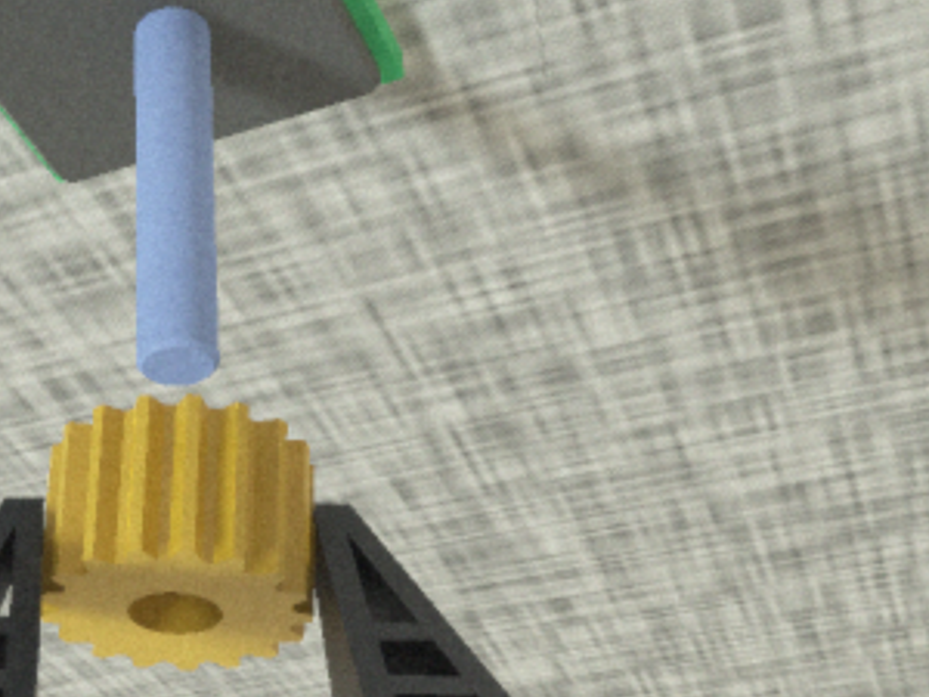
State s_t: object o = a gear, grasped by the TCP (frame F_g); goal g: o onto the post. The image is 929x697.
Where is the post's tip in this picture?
[177, 367]
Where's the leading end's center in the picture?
[182, 464]
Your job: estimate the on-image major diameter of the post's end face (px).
72
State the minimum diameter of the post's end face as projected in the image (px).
39
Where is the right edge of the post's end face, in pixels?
[213, 366]
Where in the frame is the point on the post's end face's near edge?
[177, 347]
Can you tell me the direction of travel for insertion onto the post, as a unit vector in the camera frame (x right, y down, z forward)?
[0.01, -0.85, 0.52]
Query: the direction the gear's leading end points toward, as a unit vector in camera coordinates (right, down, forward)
[0.06, -0.85, 0.52]
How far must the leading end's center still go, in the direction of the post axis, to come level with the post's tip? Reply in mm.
15 mm
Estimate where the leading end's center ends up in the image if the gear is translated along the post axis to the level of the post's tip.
[179, 339]
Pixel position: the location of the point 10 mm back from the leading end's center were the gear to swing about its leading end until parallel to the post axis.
[183, 553]
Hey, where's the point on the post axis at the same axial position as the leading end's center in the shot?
[179, 489]
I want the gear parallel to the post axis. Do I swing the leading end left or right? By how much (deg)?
3 degrees left
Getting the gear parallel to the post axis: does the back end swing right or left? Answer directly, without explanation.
right
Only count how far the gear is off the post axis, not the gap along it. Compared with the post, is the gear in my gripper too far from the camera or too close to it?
It's too close to the camera.
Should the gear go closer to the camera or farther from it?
Farther
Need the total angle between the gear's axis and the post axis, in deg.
3
